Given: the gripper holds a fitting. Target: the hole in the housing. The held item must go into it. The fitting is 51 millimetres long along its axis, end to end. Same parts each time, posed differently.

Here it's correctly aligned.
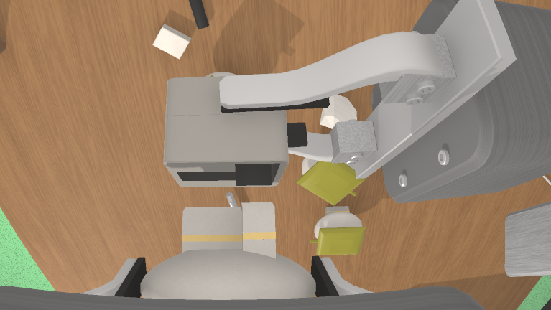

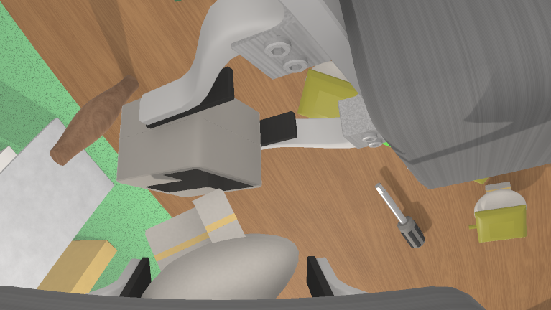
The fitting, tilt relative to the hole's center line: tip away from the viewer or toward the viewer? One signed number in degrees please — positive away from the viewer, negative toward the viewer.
7
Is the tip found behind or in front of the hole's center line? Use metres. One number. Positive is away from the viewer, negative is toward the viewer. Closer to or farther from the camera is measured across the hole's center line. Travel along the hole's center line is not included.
-0.0016
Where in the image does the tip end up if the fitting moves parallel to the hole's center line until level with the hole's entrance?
(185, 183)

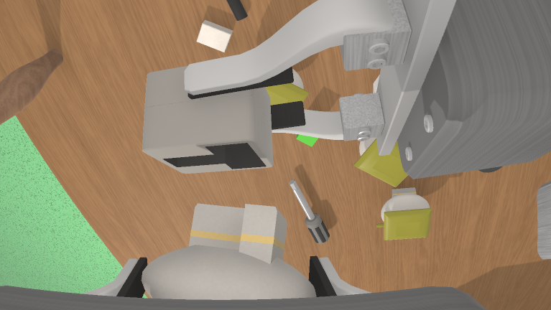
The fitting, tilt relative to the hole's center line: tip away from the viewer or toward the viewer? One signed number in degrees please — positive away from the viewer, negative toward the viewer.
1
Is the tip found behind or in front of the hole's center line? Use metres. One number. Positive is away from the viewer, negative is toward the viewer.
-0.0035
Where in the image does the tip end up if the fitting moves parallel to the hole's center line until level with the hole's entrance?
(239, 156)
